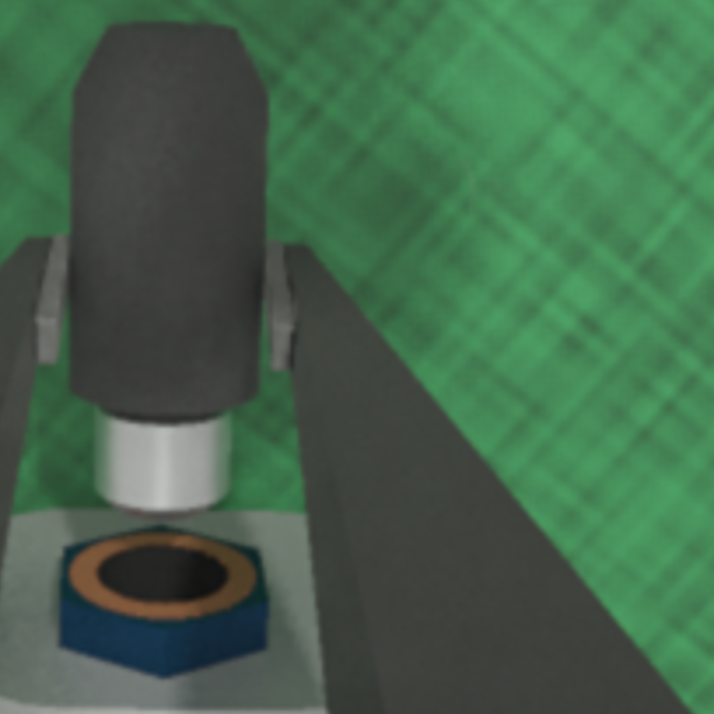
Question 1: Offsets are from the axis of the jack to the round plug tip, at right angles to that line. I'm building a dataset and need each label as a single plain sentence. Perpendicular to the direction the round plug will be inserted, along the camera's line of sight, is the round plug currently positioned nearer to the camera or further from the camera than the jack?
It is positioned nearer to the camera.
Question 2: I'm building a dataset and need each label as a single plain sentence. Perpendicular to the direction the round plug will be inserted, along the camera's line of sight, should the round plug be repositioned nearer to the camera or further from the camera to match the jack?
It should be repositioned further from the camera.
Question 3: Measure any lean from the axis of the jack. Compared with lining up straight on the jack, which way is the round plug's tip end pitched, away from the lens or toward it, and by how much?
Toward the lens, 3°
